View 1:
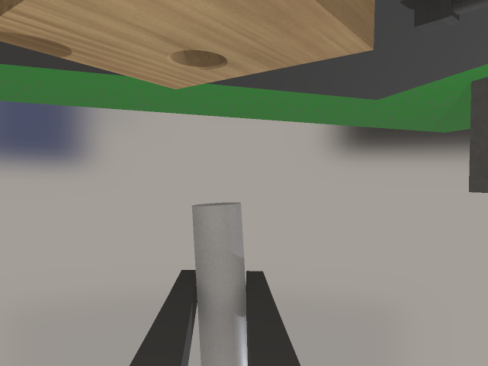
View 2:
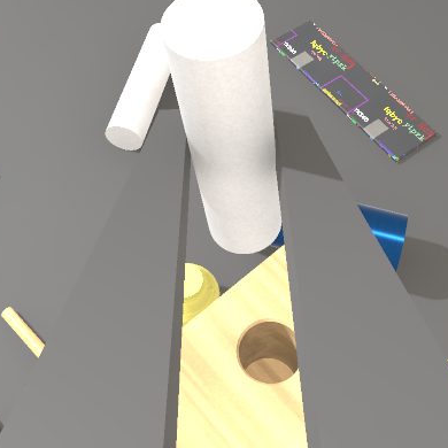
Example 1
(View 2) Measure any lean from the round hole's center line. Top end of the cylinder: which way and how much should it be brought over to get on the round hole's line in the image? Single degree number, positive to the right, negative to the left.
5°
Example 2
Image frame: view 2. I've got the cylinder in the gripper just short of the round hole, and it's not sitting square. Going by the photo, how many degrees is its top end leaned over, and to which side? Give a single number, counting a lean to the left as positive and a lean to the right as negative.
5°
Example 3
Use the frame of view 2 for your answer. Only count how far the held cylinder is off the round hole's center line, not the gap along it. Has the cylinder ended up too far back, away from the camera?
Yes
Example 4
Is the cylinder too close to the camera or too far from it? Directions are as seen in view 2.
Too far
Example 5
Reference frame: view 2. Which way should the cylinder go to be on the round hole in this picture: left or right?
right
